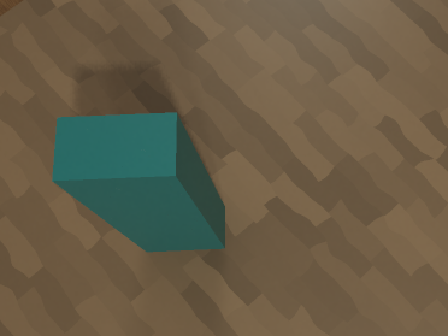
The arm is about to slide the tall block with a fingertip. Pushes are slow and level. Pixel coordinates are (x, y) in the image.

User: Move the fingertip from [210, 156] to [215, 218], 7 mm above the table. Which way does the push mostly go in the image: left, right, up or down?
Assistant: down

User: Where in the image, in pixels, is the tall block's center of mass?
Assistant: [158, 196]

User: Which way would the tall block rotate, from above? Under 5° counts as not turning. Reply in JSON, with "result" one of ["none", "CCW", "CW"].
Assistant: {"result": "CW"}
